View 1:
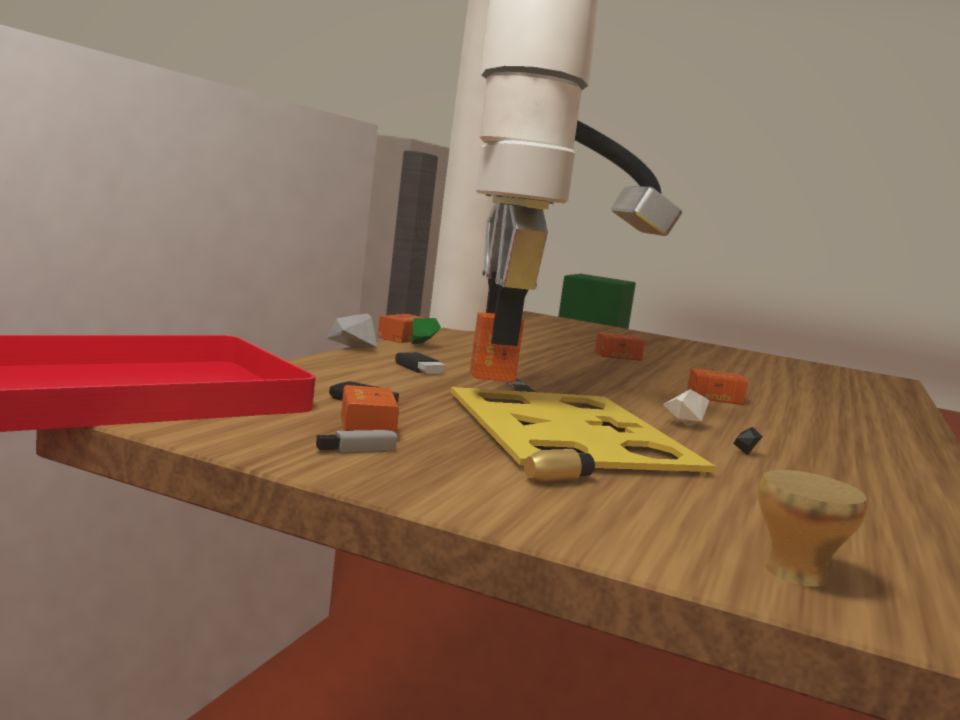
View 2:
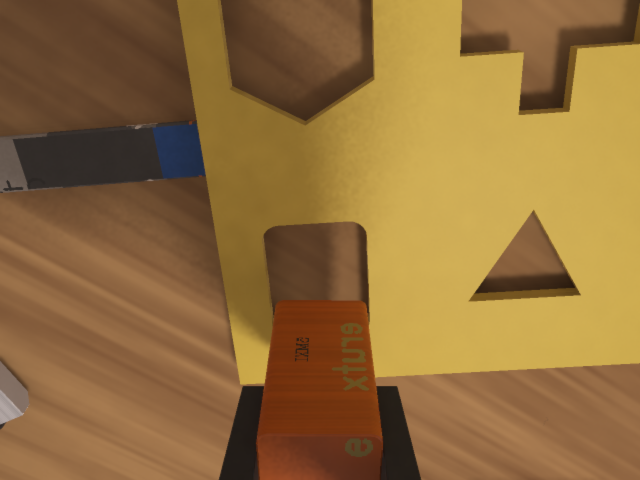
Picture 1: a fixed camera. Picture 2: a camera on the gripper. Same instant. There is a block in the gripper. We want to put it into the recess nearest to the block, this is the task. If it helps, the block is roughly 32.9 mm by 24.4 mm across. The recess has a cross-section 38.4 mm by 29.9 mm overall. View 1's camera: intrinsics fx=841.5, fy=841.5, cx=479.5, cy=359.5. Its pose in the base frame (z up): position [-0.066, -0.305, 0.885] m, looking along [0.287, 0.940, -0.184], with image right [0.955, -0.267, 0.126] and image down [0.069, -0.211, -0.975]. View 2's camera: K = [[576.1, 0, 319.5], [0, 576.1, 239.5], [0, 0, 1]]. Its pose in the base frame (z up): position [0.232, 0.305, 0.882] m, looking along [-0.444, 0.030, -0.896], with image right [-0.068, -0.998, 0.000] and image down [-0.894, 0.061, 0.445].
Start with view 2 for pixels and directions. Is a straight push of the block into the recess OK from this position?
Not yet. Twist the block 3.9° anticlockwise, as seen from its back end. Move the block 1.20 cm toward the viewer. Then slide it straight in.
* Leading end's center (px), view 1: [492, 377]
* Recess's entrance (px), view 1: [503, 398]
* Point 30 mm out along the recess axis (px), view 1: [508, 361]
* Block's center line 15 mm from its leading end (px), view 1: [494, 358]
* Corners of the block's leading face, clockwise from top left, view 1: [468, 371], [508, 375], [516, 382], [474, 378]
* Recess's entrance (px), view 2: [317, 282]
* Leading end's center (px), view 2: [320, 350]
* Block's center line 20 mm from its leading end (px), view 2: [320, 399]
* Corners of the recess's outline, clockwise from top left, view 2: [260, 226], [366, 220], [370, 333], [274, 338]
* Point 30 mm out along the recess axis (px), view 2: [317, 344]
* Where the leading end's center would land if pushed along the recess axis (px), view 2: [320, 316]
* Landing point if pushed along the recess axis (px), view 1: [489, 397]
